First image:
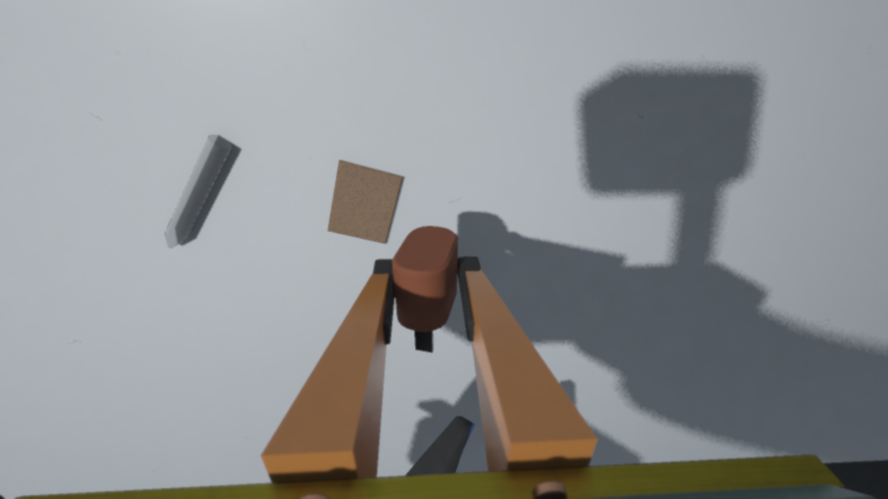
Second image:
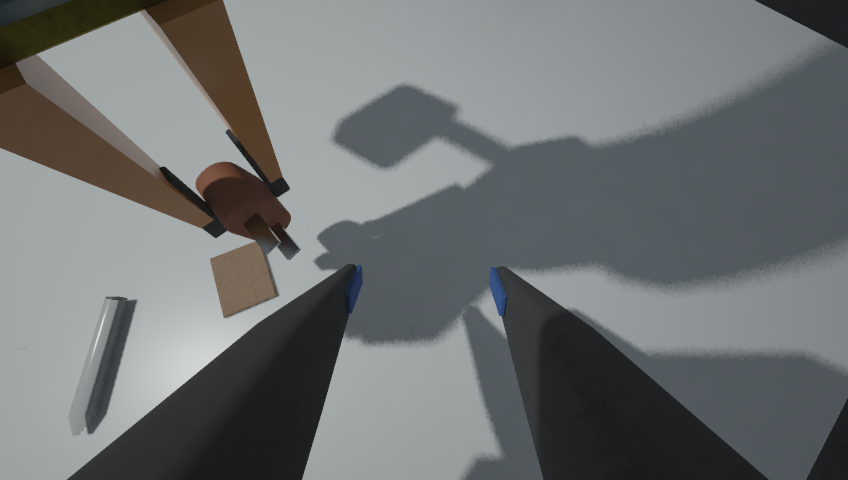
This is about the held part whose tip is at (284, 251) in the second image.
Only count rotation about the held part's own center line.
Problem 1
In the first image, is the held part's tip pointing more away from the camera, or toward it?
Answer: Away
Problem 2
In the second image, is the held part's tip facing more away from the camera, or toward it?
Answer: Toward
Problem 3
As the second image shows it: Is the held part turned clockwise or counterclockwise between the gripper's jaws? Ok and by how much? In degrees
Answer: 16° counterclockwise
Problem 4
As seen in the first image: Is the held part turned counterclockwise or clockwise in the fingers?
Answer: Clockwise
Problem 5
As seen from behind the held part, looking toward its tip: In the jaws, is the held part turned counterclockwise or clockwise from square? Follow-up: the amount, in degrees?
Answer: 16° clockwise
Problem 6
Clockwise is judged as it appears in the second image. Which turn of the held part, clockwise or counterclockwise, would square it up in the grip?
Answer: Clockwise
